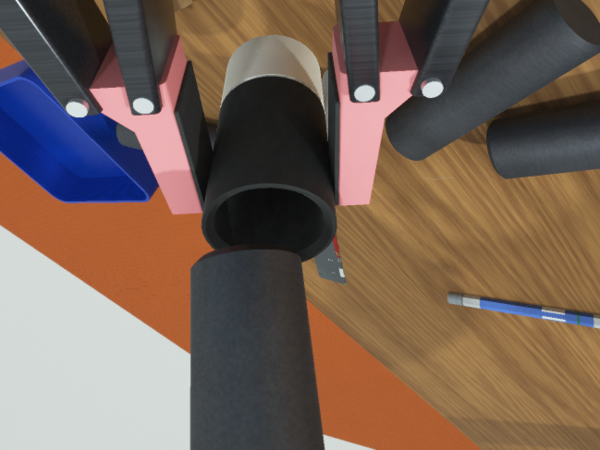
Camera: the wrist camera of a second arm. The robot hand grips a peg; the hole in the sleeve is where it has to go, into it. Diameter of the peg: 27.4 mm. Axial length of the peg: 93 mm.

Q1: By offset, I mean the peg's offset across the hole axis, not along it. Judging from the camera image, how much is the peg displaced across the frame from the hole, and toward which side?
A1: 5.7 mm toward the left
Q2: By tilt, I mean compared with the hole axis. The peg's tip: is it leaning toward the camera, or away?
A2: toward
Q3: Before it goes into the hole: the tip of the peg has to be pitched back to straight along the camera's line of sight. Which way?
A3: Away from the lens
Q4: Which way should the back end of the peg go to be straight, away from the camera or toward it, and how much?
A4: Toward the camera, 18 degrees.
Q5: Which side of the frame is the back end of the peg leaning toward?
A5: Right
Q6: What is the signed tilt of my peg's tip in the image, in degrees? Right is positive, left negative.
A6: -7°
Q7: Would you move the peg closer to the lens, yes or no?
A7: No
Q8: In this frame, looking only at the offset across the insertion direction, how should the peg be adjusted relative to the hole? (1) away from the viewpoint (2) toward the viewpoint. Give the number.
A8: 1
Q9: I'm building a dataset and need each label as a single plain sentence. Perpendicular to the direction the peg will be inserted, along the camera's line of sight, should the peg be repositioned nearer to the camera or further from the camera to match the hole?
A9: It should be repositioned further from the camera.
